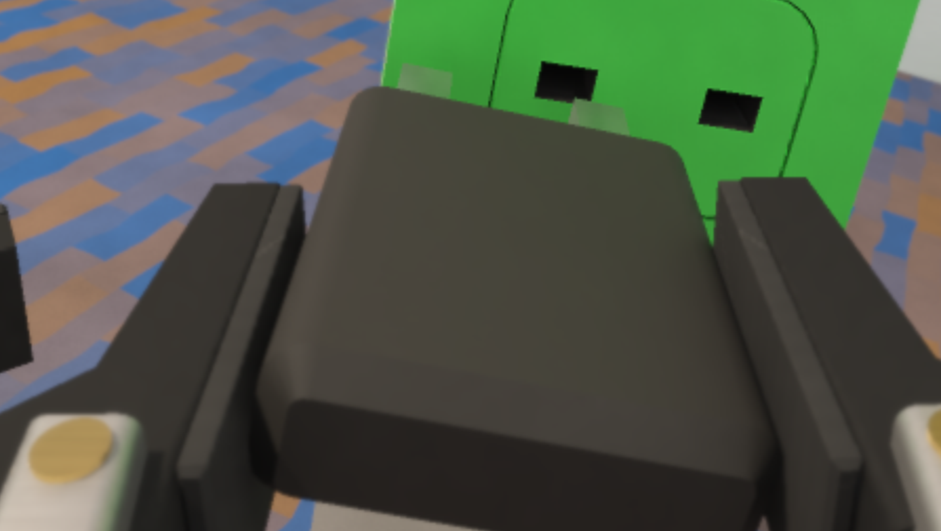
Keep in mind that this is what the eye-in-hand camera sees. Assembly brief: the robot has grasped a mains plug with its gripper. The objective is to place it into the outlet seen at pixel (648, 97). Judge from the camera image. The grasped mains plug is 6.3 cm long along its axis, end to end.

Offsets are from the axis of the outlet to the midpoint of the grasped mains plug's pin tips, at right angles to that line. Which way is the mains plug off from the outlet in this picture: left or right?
left
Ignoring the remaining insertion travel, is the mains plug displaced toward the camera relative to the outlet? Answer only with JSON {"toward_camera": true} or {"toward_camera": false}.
{"toward_camera": true}
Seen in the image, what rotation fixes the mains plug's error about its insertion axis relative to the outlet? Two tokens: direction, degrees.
anticlockwise 2
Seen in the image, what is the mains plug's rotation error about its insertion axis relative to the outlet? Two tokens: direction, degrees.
clockwise 2
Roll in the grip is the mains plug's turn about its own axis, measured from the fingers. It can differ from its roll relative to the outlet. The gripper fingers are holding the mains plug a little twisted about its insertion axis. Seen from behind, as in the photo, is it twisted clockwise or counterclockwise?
Clockwise
